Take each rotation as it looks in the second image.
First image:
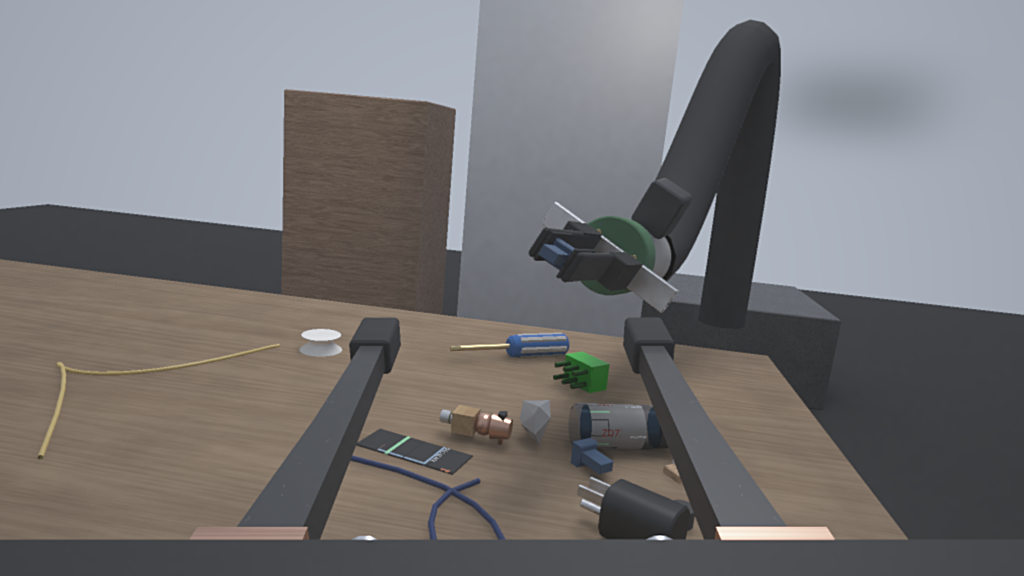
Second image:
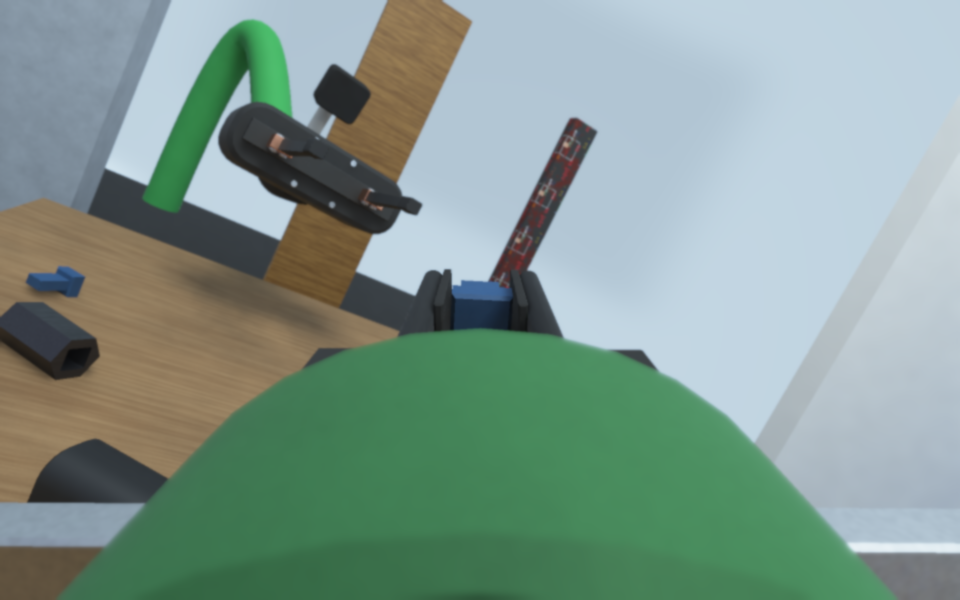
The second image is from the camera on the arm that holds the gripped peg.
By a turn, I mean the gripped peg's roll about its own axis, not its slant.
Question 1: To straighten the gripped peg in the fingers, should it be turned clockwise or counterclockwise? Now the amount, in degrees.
Counterclockwise, 3°
